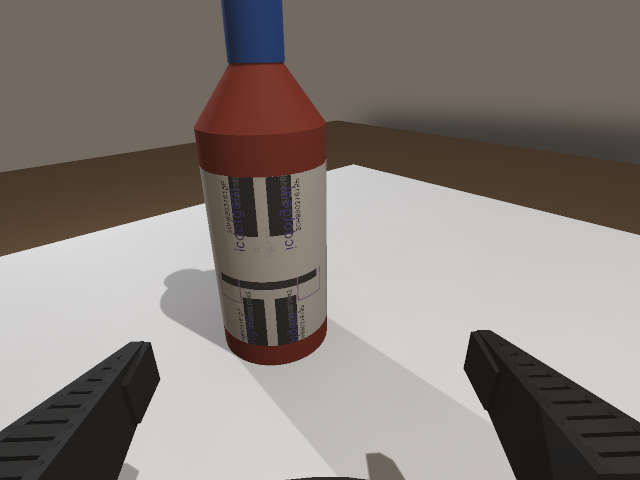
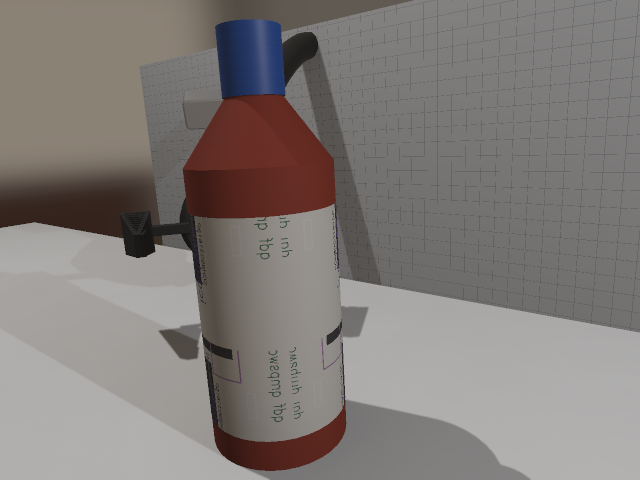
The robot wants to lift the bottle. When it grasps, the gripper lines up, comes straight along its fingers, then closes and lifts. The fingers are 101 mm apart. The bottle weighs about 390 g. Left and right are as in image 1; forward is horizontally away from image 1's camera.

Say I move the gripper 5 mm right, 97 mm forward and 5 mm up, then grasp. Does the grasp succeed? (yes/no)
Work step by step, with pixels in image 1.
Open fingertips: (232, 225) and (416, 221)
Their height above the table: 83 mm
Way in: a finger hits the bottle at (225, 222).
Answer: no
